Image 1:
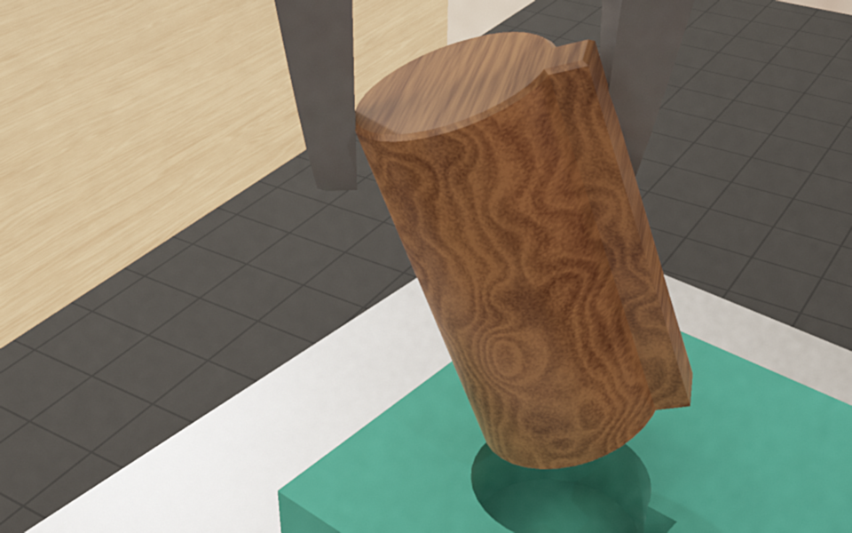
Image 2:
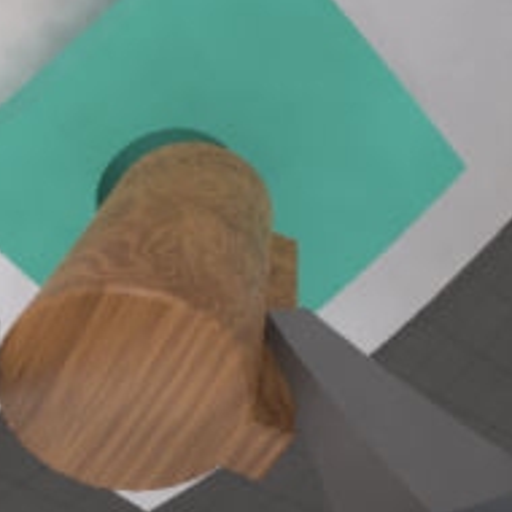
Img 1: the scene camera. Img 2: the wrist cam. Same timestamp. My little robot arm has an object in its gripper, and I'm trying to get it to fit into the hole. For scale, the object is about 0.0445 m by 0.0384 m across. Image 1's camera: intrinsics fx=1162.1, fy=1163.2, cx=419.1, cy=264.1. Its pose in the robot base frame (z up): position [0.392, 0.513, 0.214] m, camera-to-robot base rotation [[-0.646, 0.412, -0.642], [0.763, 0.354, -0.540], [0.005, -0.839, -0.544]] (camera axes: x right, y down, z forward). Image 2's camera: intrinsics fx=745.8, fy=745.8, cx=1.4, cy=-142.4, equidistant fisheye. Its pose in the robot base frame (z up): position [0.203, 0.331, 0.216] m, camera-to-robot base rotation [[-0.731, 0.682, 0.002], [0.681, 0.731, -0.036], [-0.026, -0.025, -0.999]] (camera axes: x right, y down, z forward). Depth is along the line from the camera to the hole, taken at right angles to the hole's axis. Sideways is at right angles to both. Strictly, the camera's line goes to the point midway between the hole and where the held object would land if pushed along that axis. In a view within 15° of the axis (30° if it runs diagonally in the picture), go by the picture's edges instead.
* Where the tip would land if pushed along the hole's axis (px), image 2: x=176, y=188
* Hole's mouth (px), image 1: x=560, y=478
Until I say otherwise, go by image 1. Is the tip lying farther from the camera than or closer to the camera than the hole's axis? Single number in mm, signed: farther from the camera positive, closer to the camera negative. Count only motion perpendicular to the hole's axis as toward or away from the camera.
3
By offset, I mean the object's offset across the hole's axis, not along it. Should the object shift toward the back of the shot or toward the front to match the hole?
Toward the front
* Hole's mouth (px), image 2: x=170, y=197
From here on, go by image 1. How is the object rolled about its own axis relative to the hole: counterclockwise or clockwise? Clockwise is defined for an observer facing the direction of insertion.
Counterclockwise
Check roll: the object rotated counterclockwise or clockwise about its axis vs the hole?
Counterclockwise
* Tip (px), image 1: x=570, y=406
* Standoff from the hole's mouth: 18 mm
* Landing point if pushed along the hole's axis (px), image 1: x=564, y=469
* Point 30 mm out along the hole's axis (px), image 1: x=571, y=367
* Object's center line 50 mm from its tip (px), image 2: x=153, y=317
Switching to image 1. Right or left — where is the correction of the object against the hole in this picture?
Left
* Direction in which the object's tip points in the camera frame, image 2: [0.36, 0.10, 0.93]
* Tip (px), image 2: x=191, y=217
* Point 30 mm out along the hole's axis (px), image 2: x=195, y=251
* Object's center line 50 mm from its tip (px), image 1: x=497, y=206
